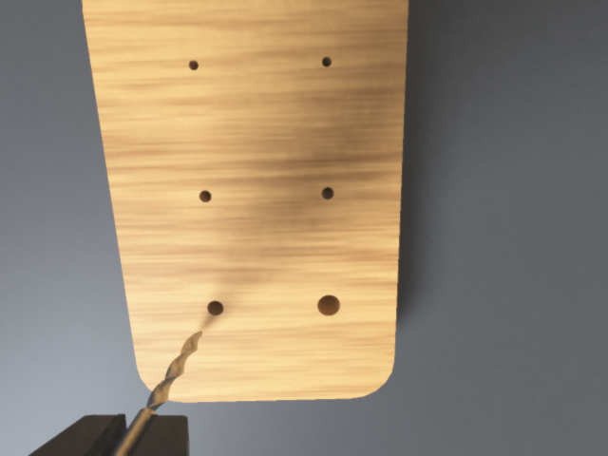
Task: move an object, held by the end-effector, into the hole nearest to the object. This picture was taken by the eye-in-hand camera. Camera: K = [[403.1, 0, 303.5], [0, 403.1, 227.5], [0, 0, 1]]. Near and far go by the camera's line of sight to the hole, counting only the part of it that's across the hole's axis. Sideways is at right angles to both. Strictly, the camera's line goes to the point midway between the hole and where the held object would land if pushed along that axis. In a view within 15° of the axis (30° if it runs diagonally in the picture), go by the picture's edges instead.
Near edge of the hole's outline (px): (218, 301)
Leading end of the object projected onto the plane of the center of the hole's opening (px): (199, 331)
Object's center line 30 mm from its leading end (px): (146, 416)

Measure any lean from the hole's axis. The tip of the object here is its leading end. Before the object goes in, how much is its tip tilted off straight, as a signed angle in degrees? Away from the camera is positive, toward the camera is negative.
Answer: -2°

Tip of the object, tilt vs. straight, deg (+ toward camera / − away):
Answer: 2°
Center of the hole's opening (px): (215, 308)

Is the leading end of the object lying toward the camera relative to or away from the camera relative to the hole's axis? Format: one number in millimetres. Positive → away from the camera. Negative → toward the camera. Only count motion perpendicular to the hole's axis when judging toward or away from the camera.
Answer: 8

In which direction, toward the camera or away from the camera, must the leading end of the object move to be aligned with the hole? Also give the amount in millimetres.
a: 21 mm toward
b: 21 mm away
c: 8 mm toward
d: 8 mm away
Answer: c
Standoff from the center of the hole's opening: 2 mm

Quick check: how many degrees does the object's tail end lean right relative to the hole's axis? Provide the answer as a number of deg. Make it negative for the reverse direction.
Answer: -4

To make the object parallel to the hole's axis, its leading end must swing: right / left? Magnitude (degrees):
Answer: Left, 4°
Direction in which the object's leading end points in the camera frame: [0.07, -0.26, 0.96]
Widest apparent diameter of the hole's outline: 17 px
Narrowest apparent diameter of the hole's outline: 15 px
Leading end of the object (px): (197, 335)
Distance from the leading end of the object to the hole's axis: 8 mm
